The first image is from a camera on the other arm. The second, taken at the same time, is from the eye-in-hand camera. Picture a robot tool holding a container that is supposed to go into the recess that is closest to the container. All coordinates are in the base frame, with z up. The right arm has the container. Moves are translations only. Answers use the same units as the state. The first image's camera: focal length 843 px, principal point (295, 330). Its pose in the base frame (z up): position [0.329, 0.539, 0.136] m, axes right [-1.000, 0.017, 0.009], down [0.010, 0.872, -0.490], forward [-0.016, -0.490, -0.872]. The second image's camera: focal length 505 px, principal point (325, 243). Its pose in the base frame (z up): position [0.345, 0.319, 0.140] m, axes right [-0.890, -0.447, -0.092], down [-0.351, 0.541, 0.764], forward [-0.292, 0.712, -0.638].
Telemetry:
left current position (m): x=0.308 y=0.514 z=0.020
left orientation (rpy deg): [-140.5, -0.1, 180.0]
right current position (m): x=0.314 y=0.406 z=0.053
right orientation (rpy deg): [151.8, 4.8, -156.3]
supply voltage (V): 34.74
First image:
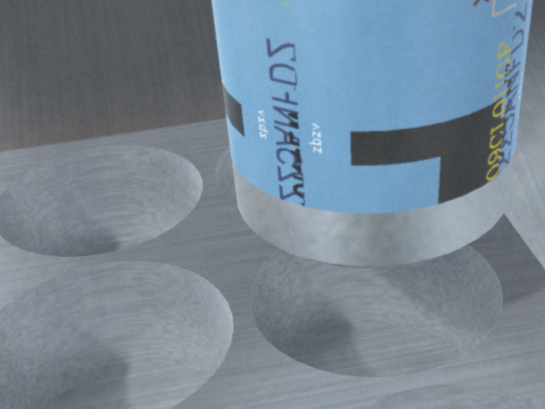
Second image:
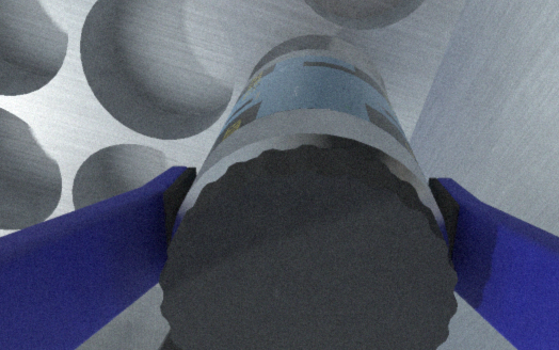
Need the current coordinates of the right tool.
x=0.314 y=0.406 z=0.053

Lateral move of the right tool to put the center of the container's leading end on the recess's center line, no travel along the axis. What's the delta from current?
x=-0.001 y=0.000 z=0.000
